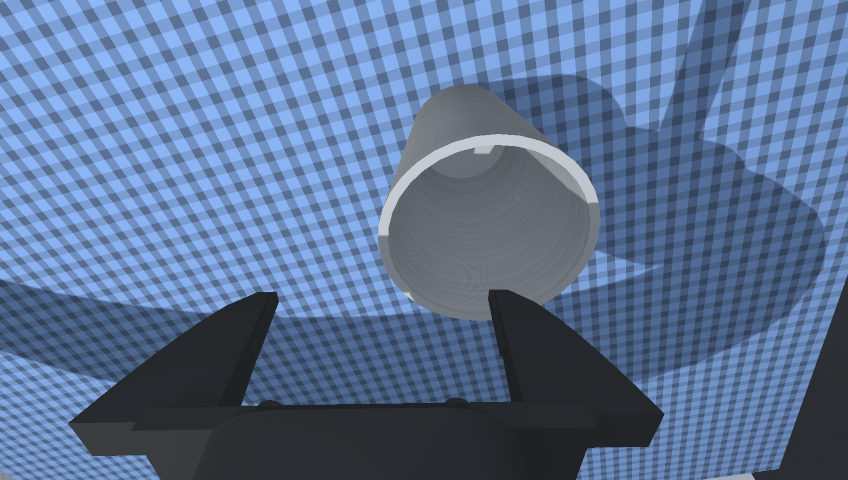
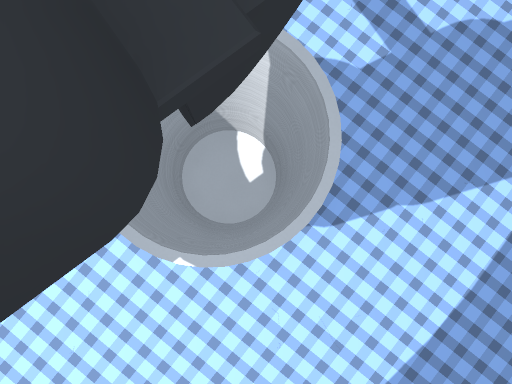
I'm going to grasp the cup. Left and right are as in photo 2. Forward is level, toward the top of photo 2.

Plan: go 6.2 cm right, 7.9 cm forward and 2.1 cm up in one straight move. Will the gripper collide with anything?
No.
